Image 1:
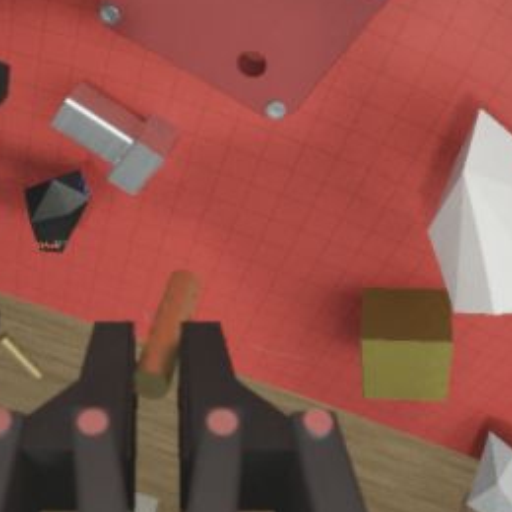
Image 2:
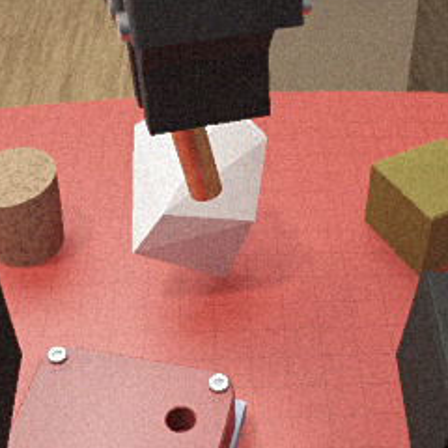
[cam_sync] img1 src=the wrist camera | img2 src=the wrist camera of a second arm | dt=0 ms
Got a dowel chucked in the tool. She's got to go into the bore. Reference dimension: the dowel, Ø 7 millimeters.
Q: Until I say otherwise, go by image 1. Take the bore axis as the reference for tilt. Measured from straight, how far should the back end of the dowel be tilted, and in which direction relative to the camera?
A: 10°, away from the camera
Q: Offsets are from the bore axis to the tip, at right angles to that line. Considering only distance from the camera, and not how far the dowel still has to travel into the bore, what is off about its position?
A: It is too far from the camera
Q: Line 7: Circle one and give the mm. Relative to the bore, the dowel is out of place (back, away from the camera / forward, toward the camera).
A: Back, away from the camera, 11.4 mm
